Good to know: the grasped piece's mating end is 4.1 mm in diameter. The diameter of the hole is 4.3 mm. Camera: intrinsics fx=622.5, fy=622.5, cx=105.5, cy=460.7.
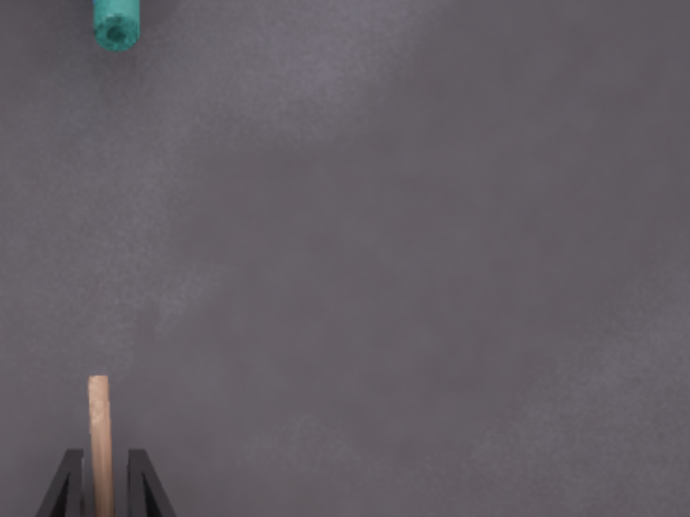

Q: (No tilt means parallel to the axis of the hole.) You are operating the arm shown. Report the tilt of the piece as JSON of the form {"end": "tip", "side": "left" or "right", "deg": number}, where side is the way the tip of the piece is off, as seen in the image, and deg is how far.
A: {"end": "tip", "side": "left", "deg": 3}

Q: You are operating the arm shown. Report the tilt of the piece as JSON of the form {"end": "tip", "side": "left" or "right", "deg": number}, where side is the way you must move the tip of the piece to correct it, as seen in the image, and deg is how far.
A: {"end": "tip", "side": "right", "deg": 3}

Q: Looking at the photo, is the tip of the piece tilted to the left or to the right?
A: To the left.

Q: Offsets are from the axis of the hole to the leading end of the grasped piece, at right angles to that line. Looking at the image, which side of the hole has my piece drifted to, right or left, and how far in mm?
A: Left, 4.1 mm

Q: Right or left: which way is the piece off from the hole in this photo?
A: It's off to the left.

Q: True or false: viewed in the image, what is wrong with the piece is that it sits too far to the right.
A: False

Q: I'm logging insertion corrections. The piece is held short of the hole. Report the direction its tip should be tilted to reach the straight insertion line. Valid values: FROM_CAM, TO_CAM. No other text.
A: FROM_CAM
